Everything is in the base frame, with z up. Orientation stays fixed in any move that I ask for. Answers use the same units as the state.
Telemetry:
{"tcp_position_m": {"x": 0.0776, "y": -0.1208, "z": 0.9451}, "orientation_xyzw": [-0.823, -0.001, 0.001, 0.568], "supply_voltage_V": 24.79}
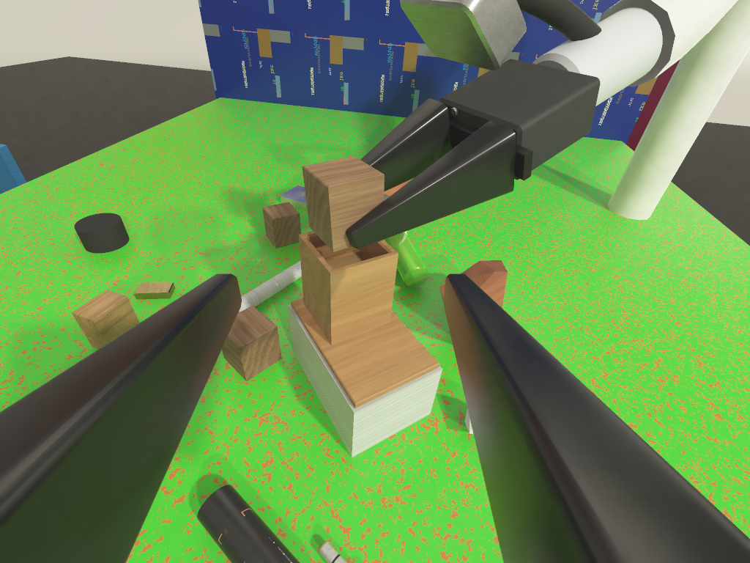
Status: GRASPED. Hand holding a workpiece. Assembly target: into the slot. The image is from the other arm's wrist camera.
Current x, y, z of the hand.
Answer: {"x": 0.0776, "y": -0.1208, "z": 0.9451}
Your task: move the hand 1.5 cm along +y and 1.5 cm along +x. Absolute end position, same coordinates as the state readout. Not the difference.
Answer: {"x": 0.0926, "y": -0.1058, "z": 0.9451}
